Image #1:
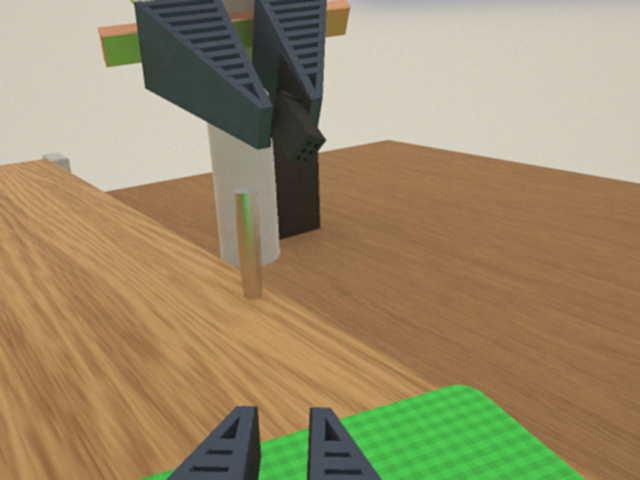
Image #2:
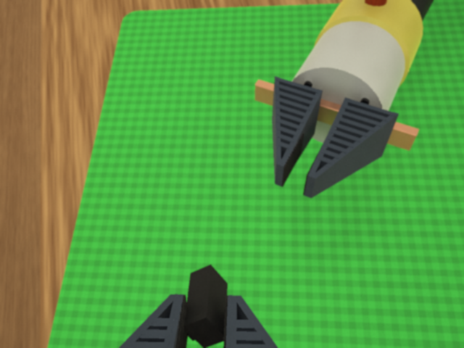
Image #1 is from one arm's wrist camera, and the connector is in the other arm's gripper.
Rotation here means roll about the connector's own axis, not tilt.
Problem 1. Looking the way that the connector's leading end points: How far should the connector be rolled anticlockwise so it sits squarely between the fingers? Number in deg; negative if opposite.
-32
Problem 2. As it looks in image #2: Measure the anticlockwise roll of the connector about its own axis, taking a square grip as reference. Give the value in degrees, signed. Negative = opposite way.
32
